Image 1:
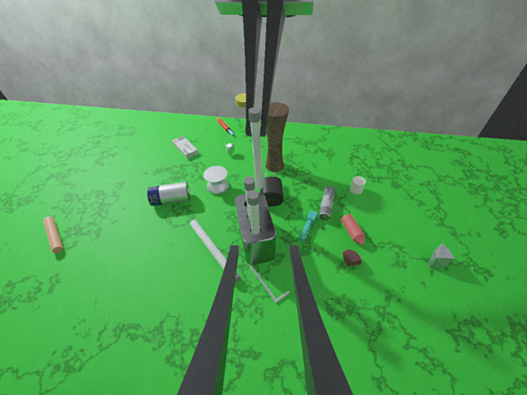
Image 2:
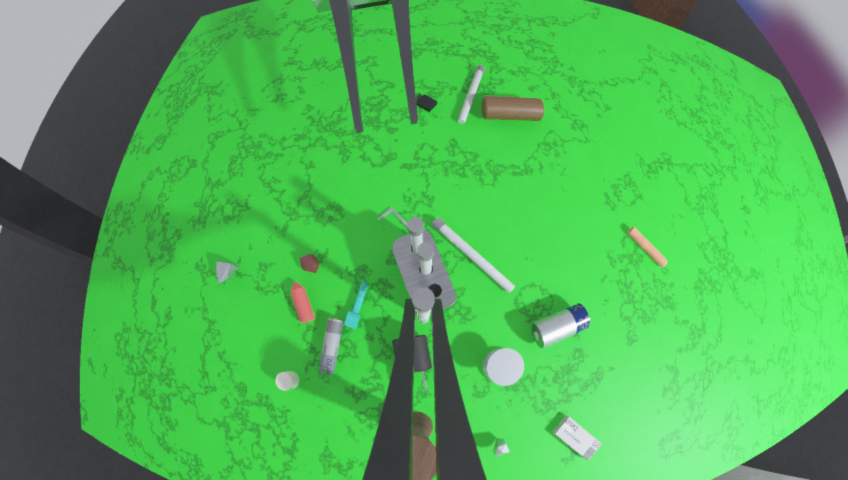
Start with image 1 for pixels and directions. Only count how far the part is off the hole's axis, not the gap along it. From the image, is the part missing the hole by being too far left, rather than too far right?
No
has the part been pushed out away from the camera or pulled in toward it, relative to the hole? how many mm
pushed out away from the camera, 19.7 mm
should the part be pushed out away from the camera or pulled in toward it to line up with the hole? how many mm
pulled in toward the camera, 19.7 mm
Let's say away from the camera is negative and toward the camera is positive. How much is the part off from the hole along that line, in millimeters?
-19.7 mm
